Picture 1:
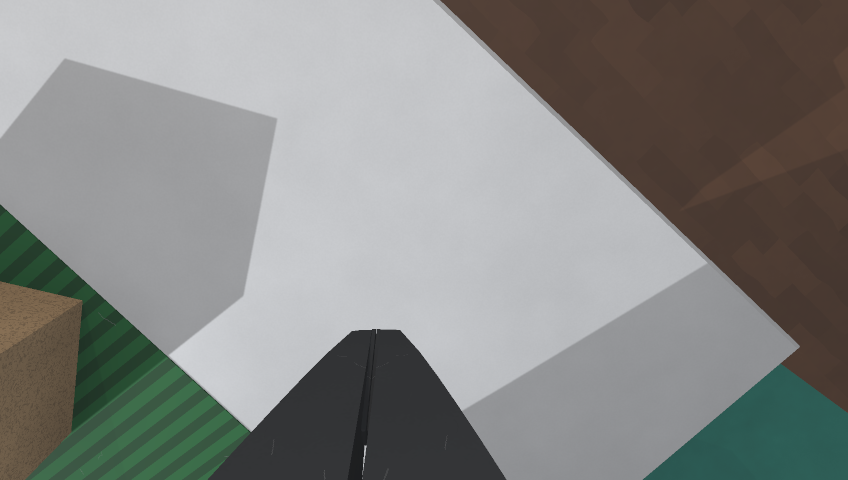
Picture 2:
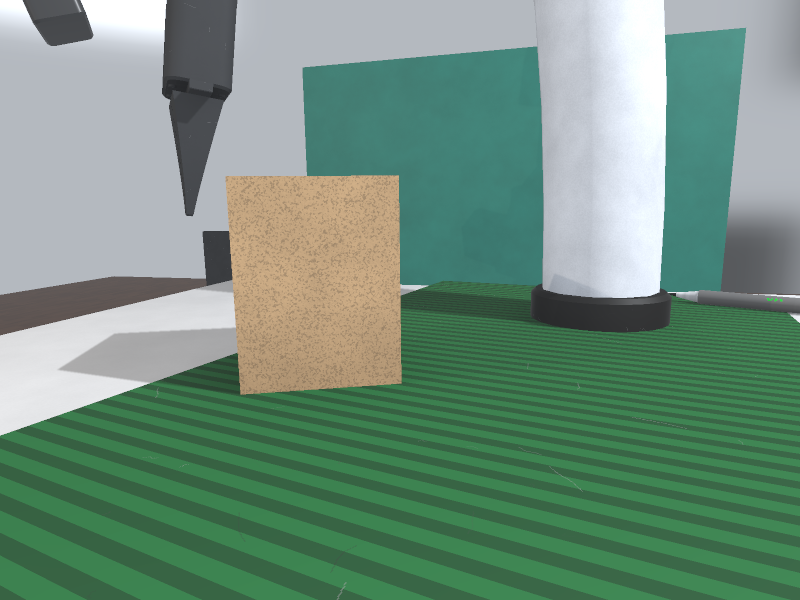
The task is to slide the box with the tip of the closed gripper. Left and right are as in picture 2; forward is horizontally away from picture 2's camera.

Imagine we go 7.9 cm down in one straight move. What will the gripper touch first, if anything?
The table
